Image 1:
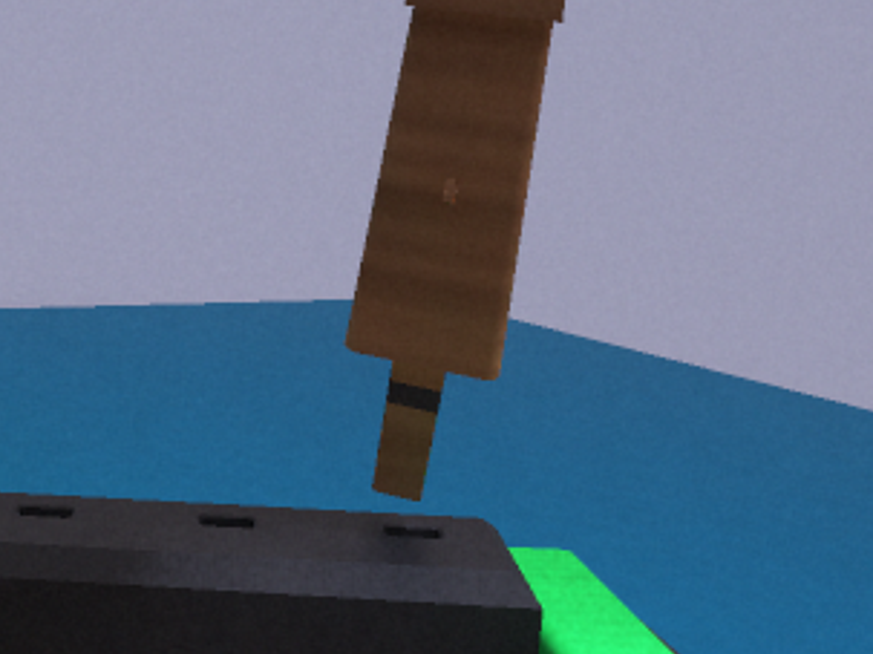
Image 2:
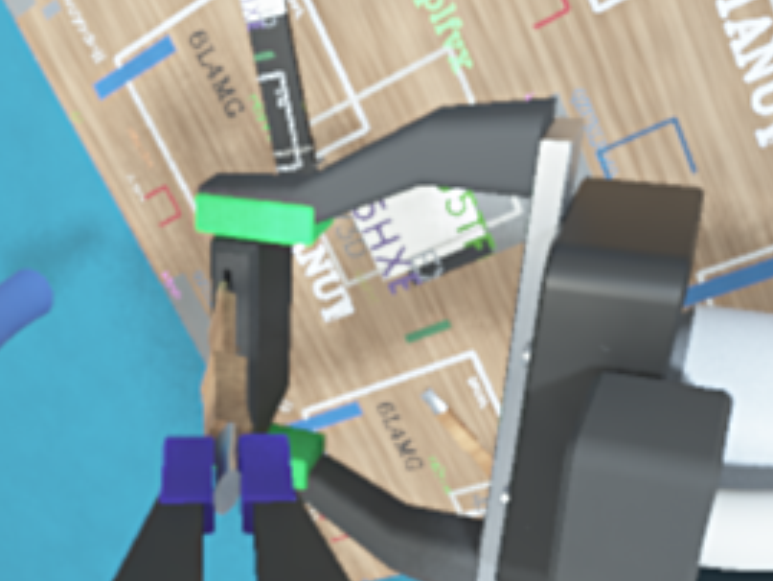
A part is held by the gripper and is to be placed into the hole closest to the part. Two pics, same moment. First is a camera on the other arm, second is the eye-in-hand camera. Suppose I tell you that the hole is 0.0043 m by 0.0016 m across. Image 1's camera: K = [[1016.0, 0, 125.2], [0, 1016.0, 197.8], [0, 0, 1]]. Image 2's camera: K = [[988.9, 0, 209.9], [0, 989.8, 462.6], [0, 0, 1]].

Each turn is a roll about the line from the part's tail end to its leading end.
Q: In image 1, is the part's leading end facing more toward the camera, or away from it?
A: Away
